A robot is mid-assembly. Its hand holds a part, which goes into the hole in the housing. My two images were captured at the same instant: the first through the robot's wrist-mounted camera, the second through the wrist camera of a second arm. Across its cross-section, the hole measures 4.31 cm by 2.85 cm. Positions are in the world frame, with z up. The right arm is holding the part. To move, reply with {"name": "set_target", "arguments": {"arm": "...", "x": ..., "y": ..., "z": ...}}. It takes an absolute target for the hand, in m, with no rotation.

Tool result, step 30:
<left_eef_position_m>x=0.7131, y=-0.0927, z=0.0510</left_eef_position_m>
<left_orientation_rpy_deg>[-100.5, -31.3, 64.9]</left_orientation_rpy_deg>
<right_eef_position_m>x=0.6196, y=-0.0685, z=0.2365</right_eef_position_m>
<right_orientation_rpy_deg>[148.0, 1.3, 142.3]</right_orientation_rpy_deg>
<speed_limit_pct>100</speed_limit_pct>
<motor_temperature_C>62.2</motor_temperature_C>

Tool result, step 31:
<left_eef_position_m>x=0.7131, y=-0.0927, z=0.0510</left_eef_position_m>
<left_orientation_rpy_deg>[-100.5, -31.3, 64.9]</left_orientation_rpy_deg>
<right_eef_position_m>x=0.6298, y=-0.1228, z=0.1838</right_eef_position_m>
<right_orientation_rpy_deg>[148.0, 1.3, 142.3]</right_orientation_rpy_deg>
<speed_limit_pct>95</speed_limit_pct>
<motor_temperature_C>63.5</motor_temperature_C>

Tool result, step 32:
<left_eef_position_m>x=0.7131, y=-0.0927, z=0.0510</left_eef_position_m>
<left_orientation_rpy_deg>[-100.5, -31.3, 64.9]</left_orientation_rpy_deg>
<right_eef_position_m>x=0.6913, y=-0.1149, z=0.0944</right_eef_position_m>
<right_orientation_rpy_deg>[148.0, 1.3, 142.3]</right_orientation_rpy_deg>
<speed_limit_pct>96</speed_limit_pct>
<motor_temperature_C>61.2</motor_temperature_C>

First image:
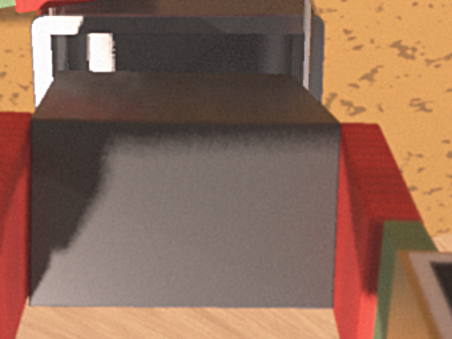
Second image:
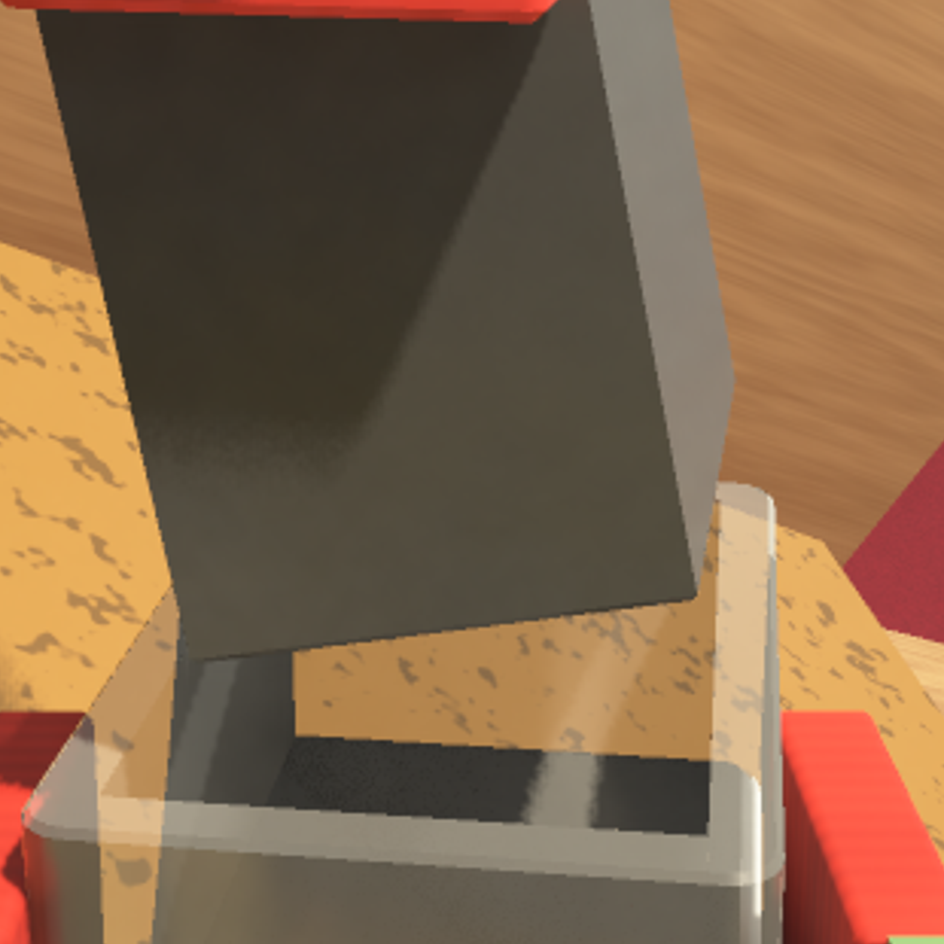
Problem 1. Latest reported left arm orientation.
[-100.5, -31.3, 64.9]

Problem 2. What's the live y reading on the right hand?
-0.1149 m

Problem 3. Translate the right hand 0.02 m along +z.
{"name": "set_target", "arguments": {"arm": "right", "x": 0.6913, "y": -0.1149, "z": 0.1144}}
